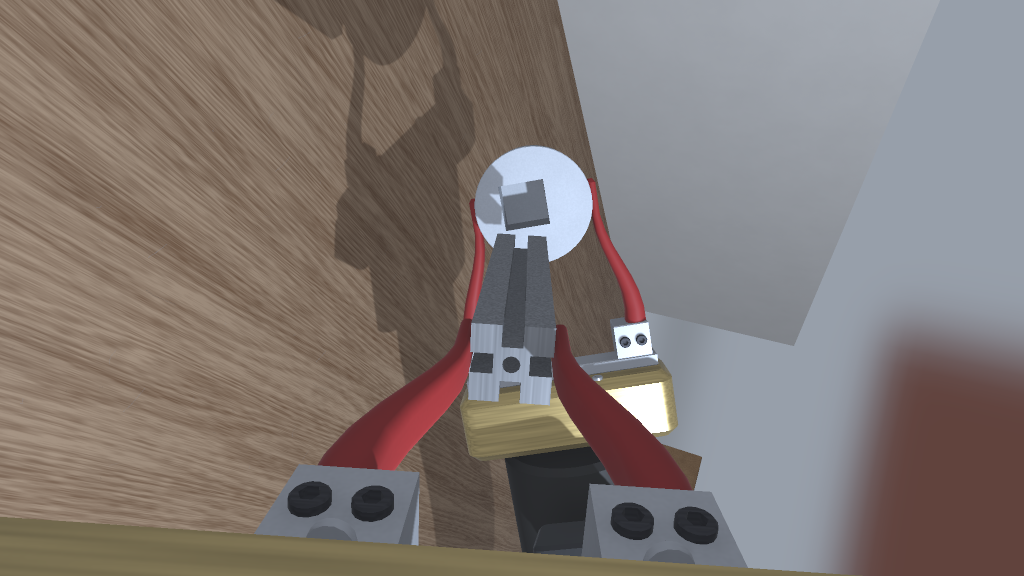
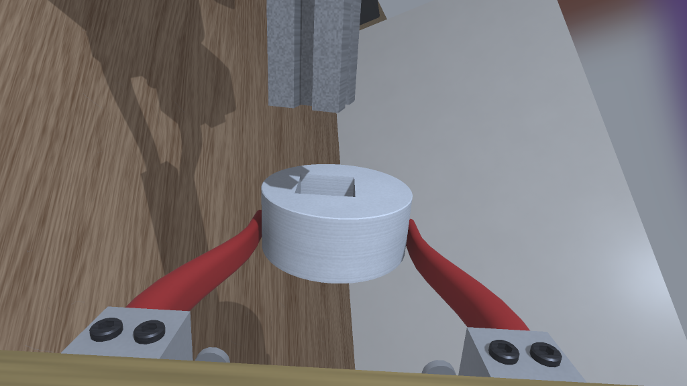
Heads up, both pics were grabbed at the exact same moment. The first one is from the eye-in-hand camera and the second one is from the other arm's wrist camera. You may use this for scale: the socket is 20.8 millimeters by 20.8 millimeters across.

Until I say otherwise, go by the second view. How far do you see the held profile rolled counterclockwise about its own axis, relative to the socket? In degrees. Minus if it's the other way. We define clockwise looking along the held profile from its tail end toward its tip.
-13

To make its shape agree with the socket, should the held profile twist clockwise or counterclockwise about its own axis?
Counterclockwise

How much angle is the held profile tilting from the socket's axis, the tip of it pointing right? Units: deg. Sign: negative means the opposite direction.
1

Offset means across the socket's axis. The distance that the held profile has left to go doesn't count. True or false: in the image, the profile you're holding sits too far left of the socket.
True

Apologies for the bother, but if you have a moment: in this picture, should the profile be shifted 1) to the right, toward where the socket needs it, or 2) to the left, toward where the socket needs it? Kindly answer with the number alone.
1

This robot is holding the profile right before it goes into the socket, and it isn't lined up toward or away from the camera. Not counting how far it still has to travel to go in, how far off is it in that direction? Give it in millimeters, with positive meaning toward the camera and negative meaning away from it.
+17.6 mm

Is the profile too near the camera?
Yes

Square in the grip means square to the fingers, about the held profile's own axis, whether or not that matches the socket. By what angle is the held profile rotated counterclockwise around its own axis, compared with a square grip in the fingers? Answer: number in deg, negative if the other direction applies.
0
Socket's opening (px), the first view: (524,205)
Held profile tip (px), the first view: (520,258)
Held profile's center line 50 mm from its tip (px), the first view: (517,295)
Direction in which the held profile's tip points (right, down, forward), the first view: [0.04, -0.28, 0.96]
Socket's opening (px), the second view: (326,184)
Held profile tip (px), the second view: (314,103)
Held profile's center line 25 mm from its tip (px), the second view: (316,9)
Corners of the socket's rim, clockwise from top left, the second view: (301,173), (354,177), (355,197), (294,193)
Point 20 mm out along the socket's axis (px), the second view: (329,130)
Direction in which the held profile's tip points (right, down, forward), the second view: [-0.05, 0.92, 0.38]
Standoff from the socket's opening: 31.9 mm
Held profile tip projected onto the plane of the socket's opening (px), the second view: (310,202)
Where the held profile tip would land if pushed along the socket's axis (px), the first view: (521,244)

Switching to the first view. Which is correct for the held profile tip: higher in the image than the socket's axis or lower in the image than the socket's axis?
Lower

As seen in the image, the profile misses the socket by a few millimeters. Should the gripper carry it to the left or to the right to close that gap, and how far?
To the right, 1.1 mm

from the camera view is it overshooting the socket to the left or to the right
to the left
